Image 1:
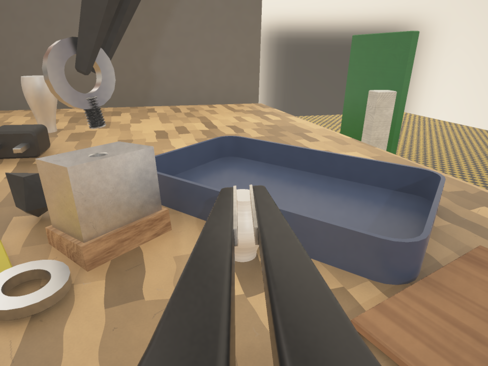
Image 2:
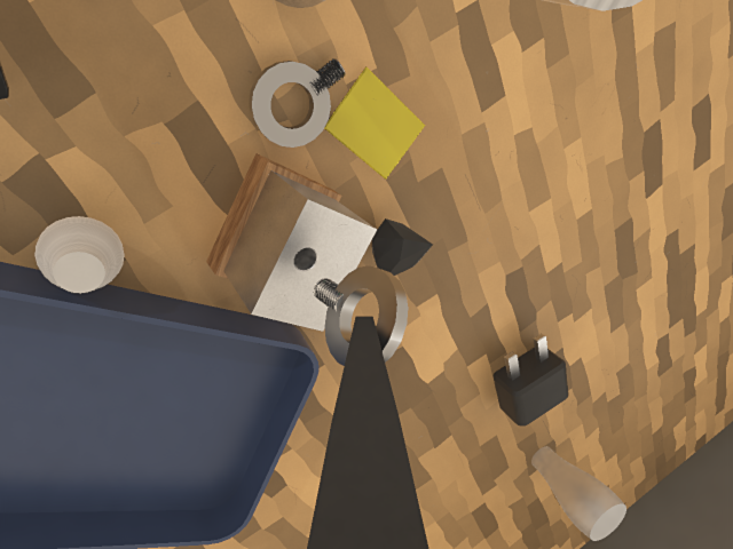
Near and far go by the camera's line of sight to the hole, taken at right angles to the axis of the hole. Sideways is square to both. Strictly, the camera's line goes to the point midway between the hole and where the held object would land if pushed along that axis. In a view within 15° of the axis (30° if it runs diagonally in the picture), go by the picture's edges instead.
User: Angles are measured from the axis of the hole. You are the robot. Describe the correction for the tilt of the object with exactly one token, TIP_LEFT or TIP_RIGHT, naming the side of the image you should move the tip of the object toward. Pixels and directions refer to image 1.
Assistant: TIP_LEFT

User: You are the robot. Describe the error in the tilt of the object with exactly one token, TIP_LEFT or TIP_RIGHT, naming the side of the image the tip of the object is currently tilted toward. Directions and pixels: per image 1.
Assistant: TIP_RIGHT

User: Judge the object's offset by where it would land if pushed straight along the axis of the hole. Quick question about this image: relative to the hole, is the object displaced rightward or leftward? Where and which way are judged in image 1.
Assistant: It's displaced rightward.

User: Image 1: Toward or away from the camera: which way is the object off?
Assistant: Away from the camera

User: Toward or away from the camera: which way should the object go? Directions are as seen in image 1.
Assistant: Toward the camera

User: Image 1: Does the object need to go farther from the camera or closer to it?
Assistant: Closer to the camera, by 5 mm.
